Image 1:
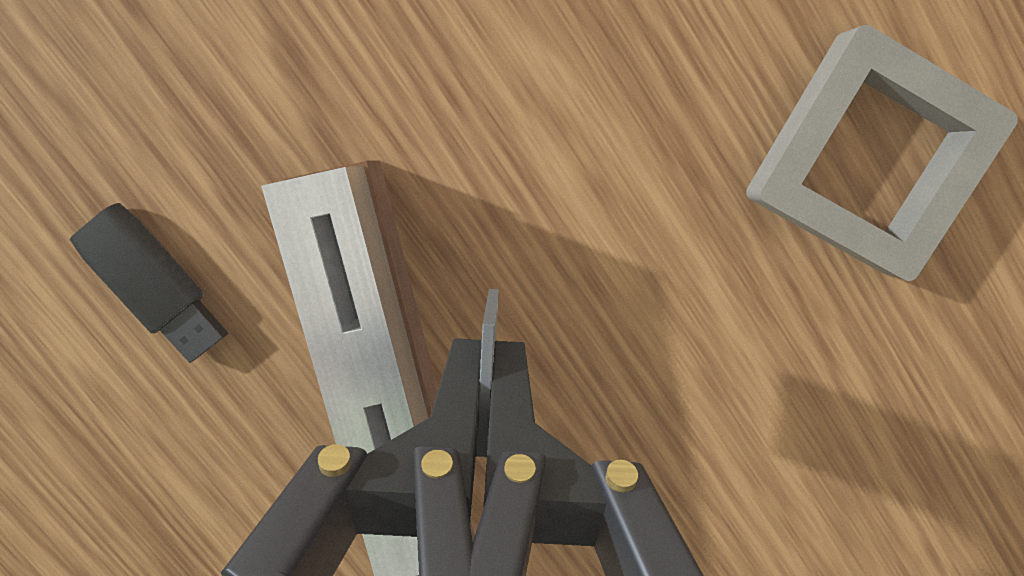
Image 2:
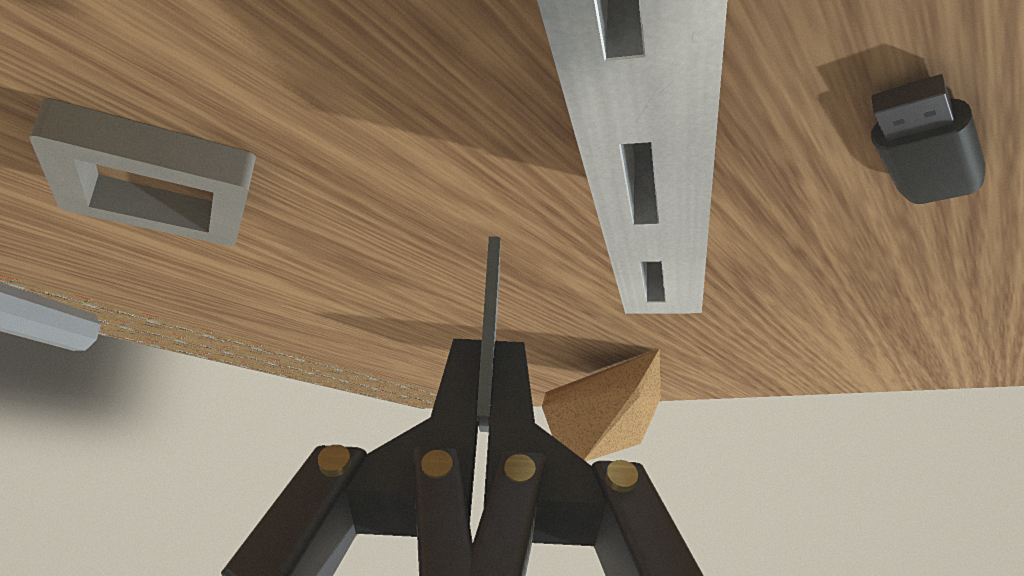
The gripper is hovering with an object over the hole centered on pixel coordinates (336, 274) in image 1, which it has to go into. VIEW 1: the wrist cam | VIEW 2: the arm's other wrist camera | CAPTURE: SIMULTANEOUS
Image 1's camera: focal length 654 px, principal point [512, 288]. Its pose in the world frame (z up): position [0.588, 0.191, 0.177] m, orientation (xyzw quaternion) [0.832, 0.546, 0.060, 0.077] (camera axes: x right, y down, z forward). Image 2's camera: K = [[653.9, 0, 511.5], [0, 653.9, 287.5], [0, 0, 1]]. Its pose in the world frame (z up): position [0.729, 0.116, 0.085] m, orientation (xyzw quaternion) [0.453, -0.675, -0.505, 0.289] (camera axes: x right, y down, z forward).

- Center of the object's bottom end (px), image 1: [491, 342]
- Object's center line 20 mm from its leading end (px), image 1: [487, 370]
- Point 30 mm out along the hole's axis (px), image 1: [293, 304]
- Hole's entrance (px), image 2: [653, 283]
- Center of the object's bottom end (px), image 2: [494, 259]
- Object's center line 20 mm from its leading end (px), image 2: [488, 360]
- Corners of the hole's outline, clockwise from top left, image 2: [640, 262], [661, 261], [665, 302], [647, 302]
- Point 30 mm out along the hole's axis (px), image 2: [654, 424]
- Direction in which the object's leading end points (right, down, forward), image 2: [0.05, -0.95, 0.32]
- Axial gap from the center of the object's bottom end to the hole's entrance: 2.2 mm
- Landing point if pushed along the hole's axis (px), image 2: [495, 249]
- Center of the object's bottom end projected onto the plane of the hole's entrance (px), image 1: [491, 339]
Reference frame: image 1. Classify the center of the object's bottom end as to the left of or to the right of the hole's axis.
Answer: Right
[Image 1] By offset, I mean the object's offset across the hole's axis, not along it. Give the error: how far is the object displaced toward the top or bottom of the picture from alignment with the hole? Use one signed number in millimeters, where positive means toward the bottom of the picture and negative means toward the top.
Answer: +14.9 mm
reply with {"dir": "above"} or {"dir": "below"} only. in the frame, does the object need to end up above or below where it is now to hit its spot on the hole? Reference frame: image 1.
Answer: {"dir": "above"}
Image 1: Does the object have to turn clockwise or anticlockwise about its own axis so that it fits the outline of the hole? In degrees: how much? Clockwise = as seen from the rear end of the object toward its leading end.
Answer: Anticlockwise, 15.6°
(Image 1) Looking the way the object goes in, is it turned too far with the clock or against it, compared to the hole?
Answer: With it
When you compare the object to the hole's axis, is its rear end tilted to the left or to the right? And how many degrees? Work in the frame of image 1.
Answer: Left, 1.0°
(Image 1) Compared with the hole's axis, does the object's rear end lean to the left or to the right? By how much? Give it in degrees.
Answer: Left, 1.0°
